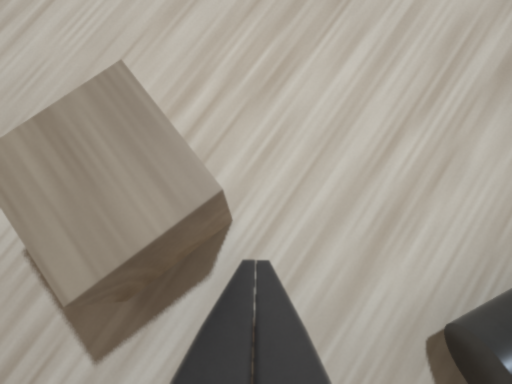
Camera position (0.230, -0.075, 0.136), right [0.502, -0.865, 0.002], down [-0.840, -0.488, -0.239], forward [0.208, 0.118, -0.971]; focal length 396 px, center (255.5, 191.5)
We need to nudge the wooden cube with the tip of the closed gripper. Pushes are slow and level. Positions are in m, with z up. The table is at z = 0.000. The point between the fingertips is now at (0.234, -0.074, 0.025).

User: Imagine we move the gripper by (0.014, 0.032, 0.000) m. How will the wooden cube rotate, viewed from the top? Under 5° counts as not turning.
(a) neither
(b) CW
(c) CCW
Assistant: c
